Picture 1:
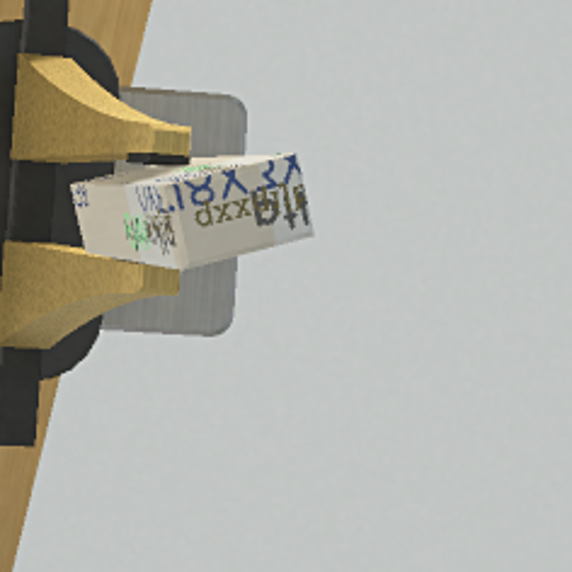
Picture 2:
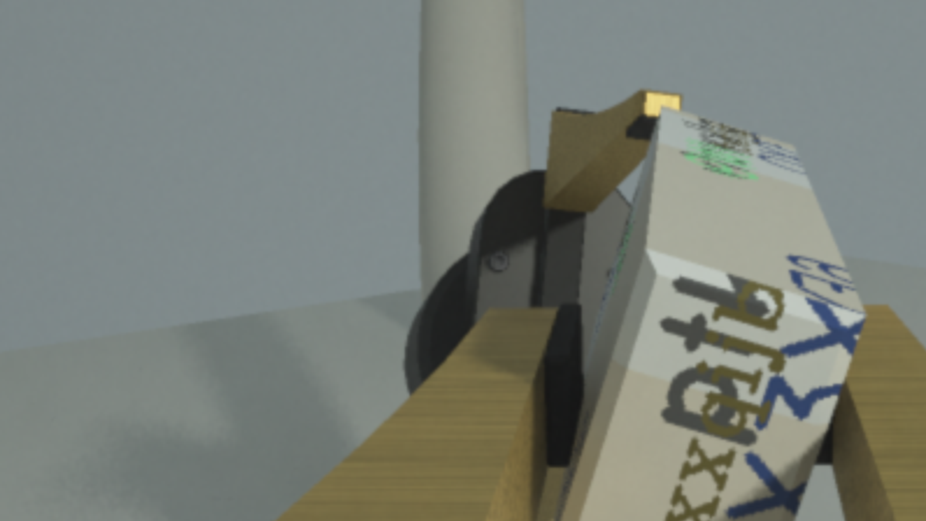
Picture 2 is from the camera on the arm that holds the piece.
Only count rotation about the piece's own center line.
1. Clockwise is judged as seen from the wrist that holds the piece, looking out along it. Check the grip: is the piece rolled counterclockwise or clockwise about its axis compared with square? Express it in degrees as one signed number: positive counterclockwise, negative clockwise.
-17.7
